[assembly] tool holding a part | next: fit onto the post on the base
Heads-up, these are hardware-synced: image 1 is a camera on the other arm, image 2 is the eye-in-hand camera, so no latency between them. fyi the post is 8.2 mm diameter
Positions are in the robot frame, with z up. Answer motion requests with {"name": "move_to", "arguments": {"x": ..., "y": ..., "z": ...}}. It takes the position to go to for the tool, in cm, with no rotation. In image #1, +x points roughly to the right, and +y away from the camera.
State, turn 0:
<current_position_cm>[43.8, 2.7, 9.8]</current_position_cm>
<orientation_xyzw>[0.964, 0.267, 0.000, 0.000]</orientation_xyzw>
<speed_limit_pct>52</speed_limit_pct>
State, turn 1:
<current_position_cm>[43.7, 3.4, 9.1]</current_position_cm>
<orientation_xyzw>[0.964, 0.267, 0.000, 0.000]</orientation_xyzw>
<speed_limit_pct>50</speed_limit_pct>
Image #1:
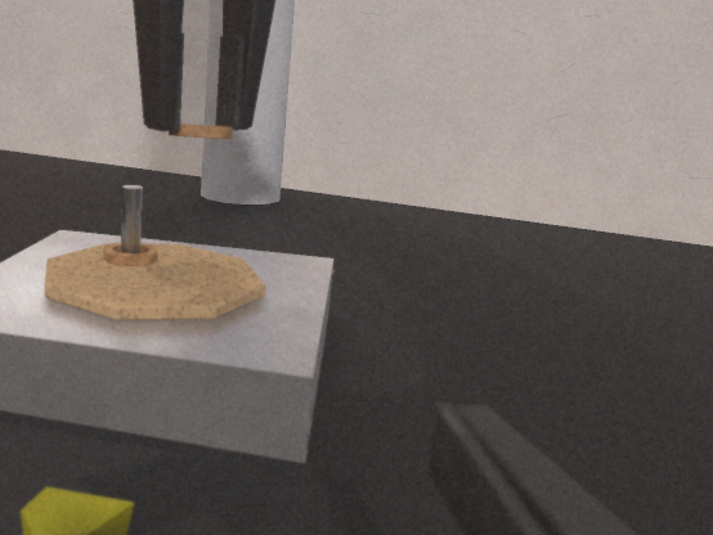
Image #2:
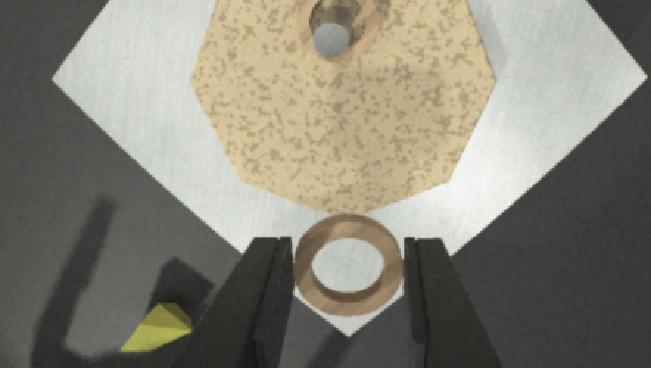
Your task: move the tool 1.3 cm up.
{"name": "move_to", "arguments": {"x": 43.7, "y": 3.4, "z": 10.4}}
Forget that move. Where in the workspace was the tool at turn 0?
[43.8, 2.7, 9.8]
